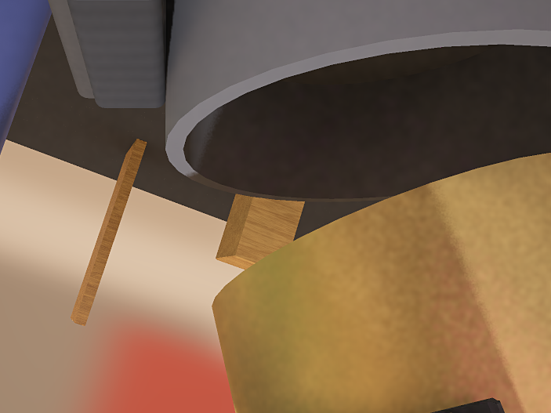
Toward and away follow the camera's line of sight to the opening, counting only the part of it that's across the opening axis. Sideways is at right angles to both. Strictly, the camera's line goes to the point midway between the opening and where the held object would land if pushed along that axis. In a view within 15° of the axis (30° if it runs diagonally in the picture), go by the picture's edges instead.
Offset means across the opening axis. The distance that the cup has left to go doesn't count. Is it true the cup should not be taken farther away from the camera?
Yes
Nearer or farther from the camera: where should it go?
nearer
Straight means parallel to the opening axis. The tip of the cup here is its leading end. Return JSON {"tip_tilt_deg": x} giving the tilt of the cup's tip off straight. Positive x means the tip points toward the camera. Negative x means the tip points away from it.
{"tip_tilt_deg": -4}
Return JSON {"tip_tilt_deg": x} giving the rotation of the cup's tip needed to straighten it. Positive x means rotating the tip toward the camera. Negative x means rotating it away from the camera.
{"tip_tilt_deg": 4}
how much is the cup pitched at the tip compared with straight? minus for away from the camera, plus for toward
-4°
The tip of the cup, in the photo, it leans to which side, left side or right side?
left
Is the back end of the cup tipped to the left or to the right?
right
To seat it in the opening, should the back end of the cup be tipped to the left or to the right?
left
